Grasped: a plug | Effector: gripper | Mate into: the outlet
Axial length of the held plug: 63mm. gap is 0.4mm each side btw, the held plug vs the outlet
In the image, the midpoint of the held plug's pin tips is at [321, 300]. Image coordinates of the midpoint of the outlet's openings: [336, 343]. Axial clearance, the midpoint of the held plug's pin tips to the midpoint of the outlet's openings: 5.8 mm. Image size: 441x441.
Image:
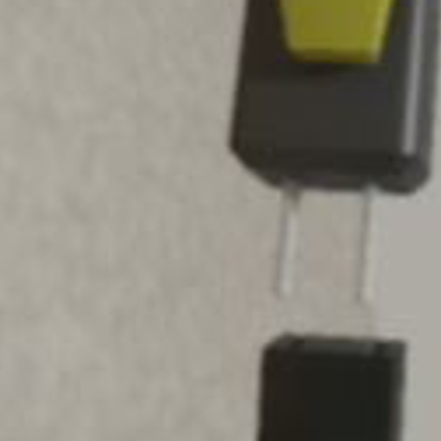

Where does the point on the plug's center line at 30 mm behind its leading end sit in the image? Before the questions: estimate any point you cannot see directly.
[338, 112]
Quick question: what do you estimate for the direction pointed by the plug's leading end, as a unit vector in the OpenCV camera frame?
[-0.06, 0.97, -0.25]
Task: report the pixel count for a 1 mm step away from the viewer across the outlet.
1.3
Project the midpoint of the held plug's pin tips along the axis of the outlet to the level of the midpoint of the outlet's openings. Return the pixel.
[319, 338]
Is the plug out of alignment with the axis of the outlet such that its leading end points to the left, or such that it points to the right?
Left
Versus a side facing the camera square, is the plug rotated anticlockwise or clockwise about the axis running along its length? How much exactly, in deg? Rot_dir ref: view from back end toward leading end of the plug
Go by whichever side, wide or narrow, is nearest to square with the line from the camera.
Clockwise, 12°
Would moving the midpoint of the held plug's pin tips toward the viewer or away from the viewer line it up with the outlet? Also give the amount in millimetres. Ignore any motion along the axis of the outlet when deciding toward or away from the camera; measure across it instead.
Unclear from this view: somewhere between 7.0 mm toward and 5.0 mm away. I'd look again from closer, or from another side.
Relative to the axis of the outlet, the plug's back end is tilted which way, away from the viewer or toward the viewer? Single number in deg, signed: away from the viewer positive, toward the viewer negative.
12
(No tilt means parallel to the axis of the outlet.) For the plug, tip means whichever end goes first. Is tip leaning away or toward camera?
toward
